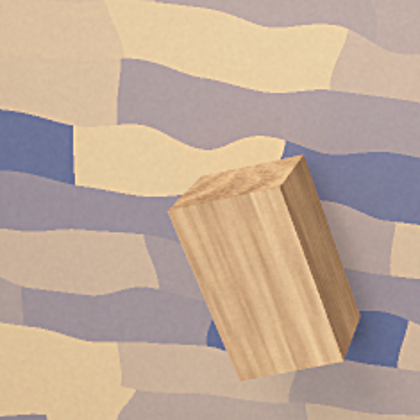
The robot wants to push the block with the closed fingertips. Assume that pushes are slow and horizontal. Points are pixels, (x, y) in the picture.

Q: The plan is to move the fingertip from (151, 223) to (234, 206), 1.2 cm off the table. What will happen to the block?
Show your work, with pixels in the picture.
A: In the picture, it goes mostly right.
The center of mass is at (271, 267).
The push's line passes above the center of mass.
Pushing right, above the center of mass, turns it clockwise.
Answer: It slides, and turns clockwise by about 30° (seen from above).
